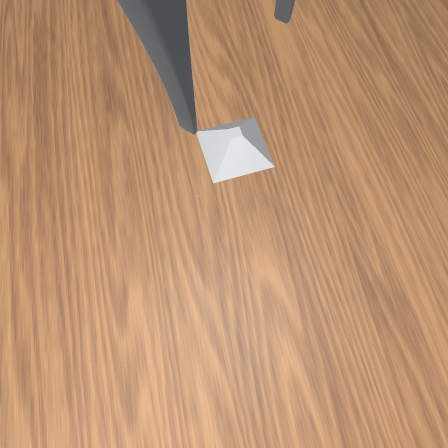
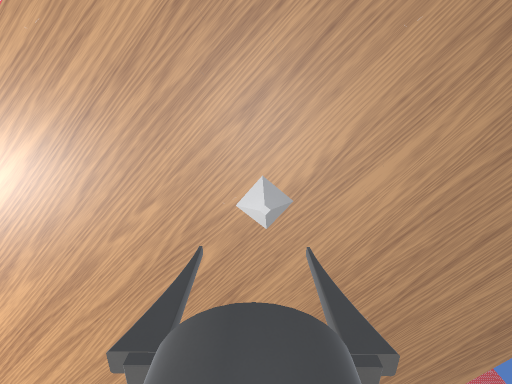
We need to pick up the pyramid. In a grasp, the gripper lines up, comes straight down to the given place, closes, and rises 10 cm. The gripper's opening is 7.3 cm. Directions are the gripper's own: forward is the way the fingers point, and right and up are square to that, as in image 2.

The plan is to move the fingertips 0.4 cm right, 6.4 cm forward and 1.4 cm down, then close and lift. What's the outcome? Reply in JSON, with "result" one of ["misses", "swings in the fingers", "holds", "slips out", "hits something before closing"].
{"result": "misses"}
